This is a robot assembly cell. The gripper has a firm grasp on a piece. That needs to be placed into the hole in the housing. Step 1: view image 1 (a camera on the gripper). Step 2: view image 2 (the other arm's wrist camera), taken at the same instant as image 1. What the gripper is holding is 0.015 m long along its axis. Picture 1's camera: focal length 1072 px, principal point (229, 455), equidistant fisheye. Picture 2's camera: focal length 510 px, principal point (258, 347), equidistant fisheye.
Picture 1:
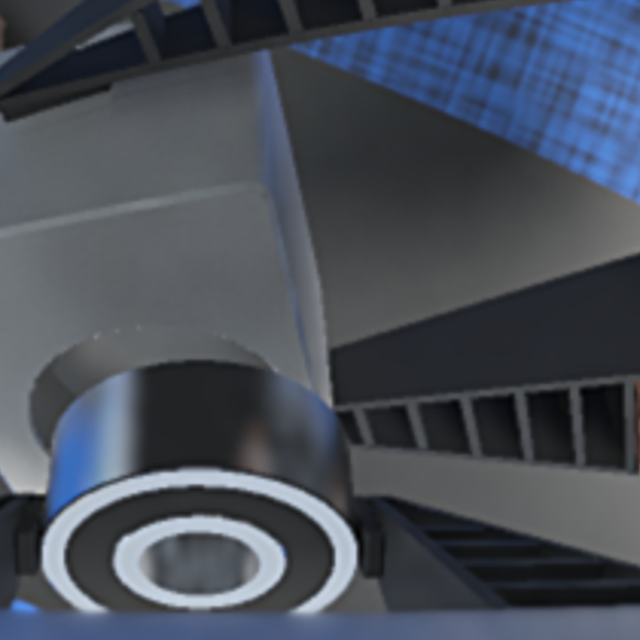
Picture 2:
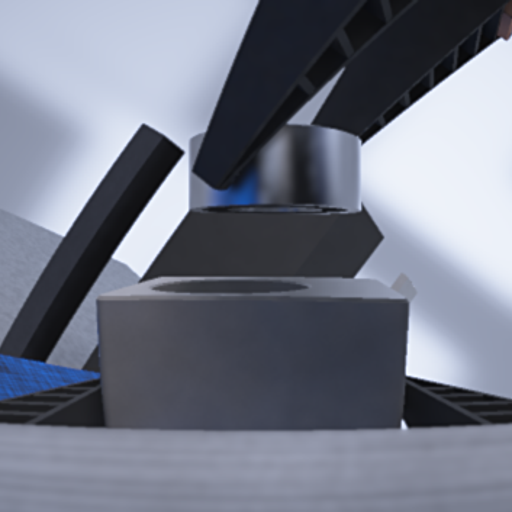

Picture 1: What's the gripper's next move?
Move the piece 0.5 cm left and 1.3 cm to the far side. Then slide it straight in.
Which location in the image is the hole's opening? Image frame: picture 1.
(160, 420)
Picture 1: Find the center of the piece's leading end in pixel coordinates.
(200, 461)
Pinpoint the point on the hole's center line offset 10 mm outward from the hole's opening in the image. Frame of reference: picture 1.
(158, 478)
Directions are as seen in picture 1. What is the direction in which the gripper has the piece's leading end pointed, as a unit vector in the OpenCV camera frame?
[-0.01, -0.79, 0.61]
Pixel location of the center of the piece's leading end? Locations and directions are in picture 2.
(275, 209)
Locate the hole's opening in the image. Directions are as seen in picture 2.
(230, 285)
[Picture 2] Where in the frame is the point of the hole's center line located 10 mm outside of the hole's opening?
(229, 241)
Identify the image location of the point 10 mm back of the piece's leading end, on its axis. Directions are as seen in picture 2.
(275, 162)
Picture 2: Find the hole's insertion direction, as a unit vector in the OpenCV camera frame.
[0.00, 0.98, 0.21]
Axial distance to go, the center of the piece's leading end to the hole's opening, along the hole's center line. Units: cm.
1.7 cm
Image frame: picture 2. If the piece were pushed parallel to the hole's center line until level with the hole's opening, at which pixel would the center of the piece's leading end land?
(274, 289)
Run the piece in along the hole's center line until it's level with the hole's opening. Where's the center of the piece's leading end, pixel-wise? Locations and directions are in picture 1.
(201, 359)
